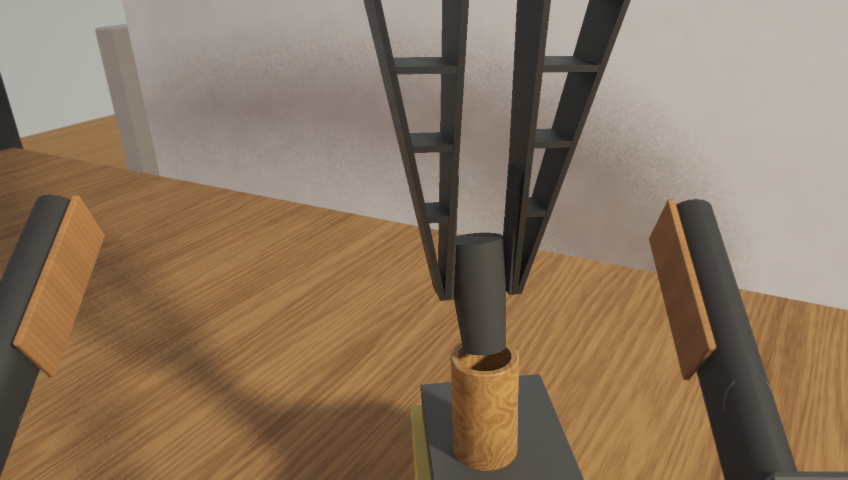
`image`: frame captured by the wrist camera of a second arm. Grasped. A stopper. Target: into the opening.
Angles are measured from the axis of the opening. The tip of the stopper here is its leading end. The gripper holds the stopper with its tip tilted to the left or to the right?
The tip is tilted to the right.
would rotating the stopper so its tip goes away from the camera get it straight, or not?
yes
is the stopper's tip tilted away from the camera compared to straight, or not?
no
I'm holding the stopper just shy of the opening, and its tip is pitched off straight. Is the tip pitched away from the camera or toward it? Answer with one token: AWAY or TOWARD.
TOWARD
